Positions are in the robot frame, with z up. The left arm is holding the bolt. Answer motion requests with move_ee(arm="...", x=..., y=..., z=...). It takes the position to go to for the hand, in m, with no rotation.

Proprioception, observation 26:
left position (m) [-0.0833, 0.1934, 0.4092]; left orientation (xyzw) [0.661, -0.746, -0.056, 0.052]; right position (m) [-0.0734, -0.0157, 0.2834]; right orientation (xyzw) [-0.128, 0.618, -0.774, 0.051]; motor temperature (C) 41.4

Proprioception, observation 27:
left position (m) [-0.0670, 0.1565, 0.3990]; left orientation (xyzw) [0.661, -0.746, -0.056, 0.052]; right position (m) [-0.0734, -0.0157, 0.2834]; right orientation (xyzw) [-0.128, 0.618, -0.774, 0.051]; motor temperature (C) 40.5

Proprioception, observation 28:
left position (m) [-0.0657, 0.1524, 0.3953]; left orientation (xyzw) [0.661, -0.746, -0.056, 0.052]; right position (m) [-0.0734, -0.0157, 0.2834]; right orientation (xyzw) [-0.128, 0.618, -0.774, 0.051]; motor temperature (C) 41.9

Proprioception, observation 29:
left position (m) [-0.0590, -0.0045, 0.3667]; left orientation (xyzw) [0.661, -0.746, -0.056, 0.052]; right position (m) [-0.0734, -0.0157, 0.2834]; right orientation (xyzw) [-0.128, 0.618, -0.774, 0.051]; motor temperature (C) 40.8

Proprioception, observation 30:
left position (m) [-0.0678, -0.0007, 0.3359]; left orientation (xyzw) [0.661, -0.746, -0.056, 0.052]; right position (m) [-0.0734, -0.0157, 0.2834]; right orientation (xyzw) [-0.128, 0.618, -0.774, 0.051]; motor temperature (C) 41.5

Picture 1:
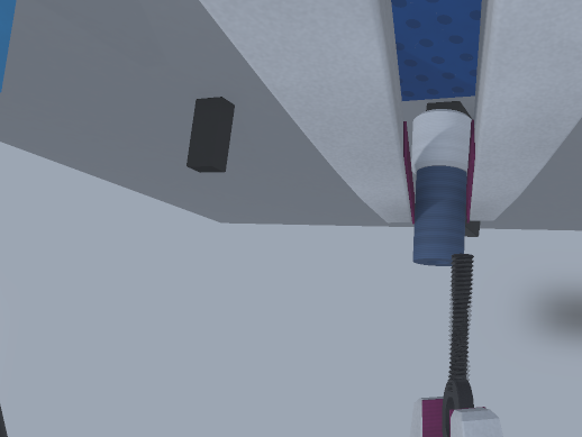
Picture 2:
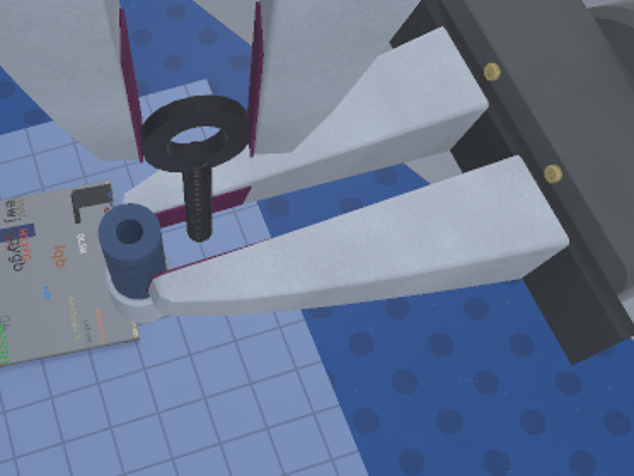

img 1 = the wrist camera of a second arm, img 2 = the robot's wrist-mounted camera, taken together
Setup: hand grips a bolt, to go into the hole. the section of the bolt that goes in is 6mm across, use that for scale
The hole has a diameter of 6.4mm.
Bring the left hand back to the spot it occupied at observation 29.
move_ee(arm="left", x=-0.0590, y=-0.0045, z=0.3667)
